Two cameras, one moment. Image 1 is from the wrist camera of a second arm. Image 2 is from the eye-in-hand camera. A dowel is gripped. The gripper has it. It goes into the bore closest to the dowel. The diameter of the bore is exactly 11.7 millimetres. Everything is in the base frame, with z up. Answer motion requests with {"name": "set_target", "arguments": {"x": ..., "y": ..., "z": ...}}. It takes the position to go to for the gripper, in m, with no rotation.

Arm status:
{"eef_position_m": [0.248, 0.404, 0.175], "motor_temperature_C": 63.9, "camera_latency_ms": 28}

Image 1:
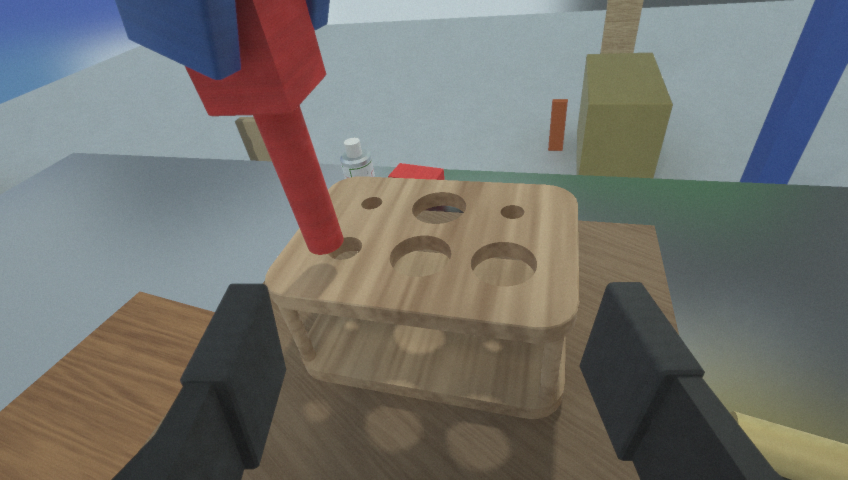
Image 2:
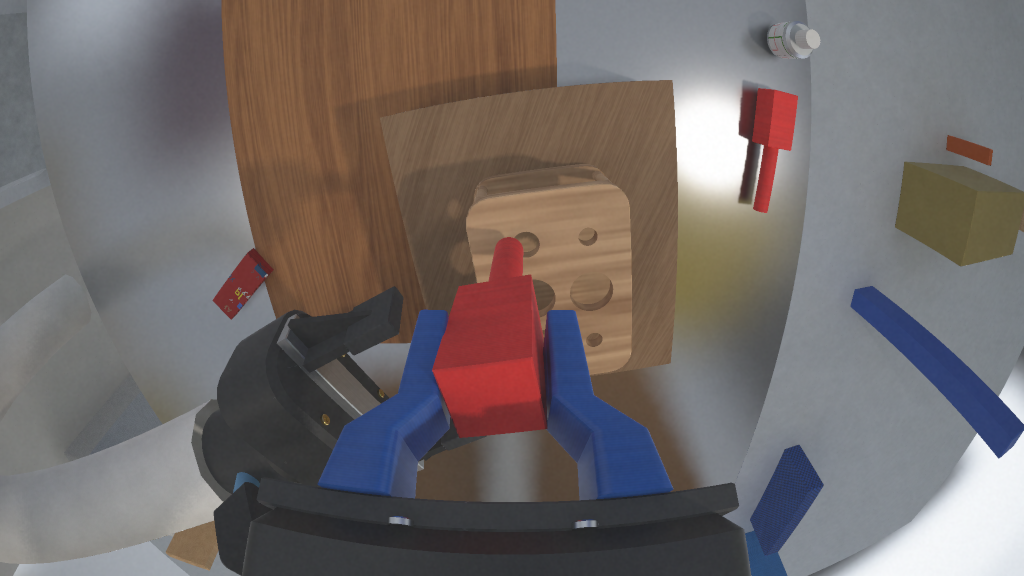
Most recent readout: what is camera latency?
28 ms
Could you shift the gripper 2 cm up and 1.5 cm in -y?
{"name": "set_target", "arguments": {"x": 0.248, "y": 0.389, "z": 0.195}}
